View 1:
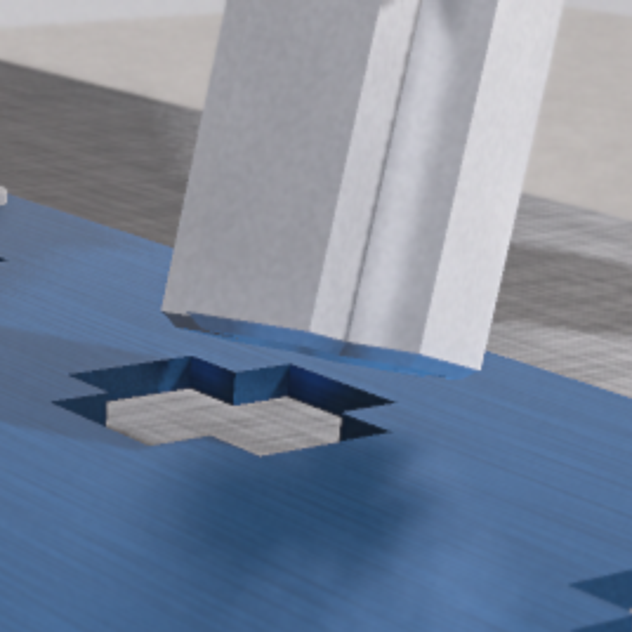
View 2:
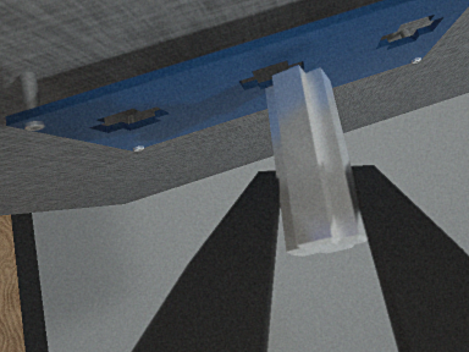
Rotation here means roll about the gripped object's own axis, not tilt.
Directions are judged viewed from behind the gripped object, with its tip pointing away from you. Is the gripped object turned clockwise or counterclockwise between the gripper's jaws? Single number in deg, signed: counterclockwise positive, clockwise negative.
21
